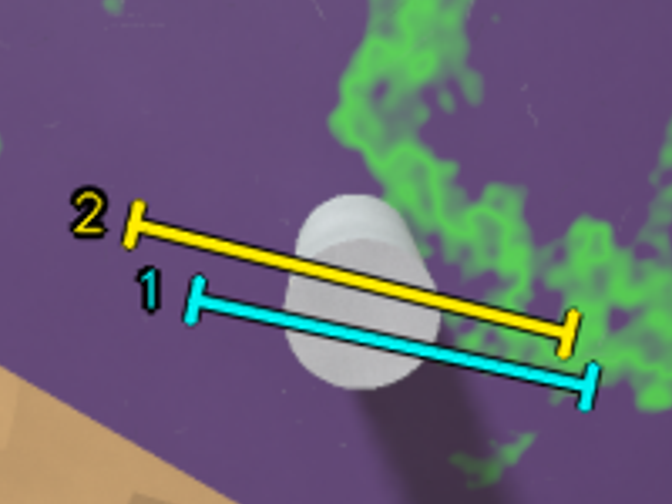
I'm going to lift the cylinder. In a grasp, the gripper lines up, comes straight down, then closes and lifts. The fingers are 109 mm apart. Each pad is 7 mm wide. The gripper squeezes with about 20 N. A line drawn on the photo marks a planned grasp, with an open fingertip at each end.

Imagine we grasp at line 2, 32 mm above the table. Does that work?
Yes
